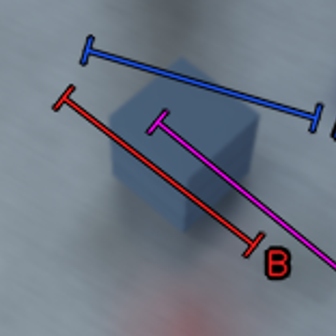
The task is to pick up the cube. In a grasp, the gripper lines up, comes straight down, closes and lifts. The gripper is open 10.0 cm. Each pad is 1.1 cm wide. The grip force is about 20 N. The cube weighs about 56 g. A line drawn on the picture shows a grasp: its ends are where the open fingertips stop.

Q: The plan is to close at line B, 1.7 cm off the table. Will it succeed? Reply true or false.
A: true
